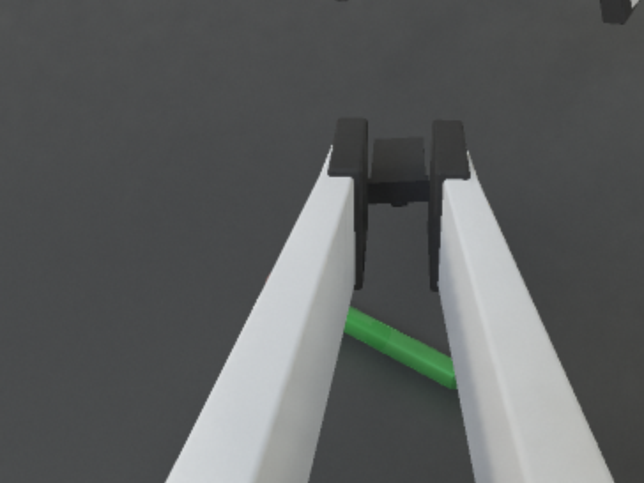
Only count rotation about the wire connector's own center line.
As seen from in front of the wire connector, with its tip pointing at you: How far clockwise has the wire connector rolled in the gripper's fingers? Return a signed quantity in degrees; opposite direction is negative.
5.0

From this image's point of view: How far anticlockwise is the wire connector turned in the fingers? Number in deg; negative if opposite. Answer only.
5.0

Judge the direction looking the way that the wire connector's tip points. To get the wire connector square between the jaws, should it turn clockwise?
Yes
